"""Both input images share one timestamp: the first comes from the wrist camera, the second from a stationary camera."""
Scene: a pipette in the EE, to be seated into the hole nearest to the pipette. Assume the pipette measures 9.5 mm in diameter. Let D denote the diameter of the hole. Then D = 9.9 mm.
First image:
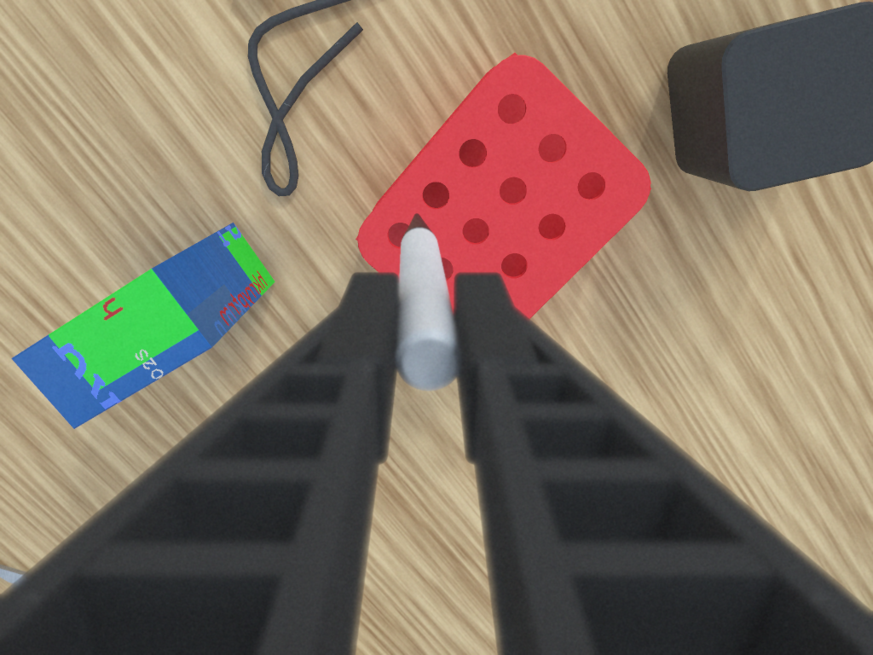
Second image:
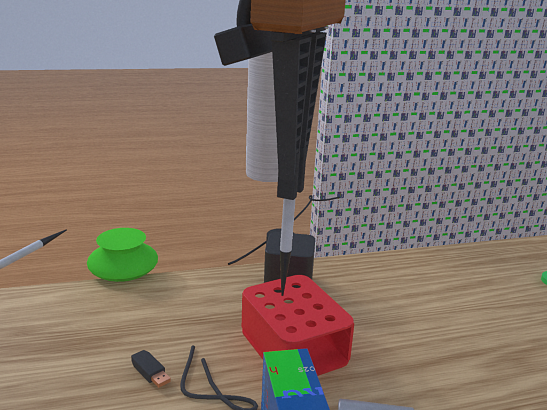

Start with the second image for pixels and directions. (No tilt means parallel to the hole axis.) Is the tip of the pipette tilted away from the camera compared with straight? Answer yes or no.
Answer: no

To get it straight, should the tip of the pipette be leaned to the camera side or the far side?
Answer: Lean it 3.5° to the far side.

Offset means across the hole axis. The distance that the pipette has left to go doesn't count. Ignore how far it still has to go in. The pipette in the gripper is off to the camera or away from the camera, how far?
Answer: To the camera, 6.2 mm.

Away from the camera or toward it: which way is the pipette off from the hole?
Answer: toward

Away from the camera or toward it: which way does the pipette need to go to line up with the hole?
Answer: away

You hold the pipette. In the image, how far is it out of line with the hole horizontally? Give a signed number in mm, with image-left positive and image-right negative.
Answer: -0.8 mm
